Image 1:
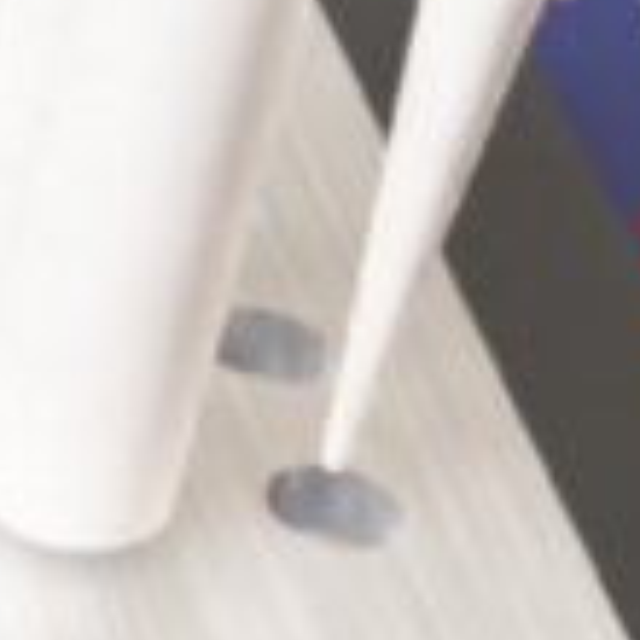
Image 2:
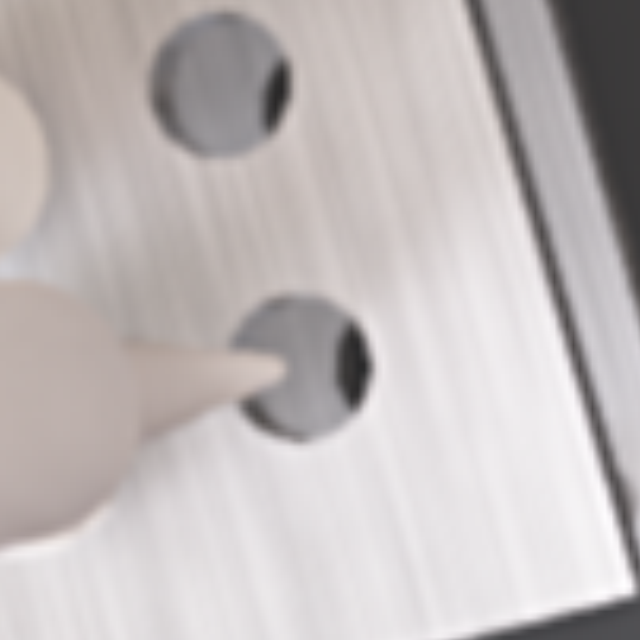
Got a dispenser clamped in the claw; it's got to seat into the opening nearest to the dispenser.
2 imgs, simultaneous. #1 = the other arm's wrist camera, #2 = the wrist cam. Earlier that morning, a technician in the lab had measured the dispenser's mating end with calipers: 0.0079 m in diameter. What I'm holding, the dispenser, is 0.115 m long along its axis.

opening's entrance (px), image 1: x=333, y=506
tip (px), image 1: x=334, y=462
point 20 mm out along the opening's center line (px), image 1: x=417, y=235
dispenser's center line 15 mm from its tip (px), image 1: x=397, y=264
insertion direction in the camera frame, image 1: [-0.10, 0.76, 0.64]
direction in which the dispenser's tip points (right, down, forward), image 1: [-0.09, 0.74, 0.67]
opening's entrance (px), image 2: x=299, y=367
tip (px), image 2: x=270, y=368
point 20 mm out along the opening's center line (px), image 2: x=198, y=369
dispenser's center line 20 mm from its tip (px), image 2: x=167, y=386
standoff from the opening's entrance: 3.3 mm
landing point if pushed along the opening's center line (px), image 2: x=286, y=368
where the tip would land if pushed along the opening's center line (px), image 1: x=321, y=504
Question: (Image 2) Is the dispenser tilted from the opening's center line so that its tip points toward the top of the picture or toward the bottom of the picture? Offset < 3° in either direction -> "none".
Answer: none
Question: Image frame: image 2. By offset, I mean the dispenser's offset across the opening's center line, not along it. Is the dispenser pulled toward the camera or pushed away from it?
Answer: pushed
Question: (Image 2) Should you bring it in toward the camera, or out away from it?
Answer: In toward the camera
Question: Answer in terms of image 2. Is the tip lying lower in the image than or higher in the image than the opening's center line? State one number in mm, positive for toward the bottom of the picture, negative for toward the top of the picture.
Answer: 0.0
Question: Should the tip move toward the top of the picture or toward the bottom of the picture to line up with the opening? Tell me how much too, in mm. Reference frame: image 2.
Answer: 0.0 mm
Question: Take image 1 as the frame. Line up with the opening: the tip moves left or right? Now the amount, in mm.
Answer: 0.7 mm right
